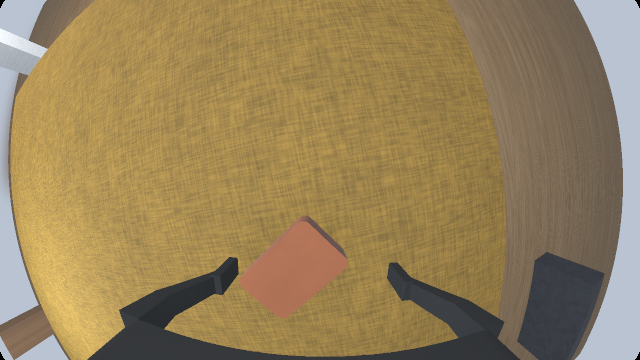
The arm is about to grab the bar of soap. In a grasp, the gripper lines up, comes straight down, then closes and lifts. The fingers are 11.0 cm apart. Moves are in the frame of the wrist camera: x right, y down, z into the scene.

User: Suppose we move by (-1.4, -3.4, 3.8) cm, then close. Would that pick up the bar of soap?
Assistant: No.

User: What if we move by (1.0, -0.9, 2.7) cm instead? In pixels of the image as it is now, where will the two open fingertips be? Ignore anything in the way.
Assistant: (260, 246) and (391, 248)

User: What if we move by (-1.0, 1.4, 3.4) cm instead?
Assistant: (241, 266) and (365, 271)
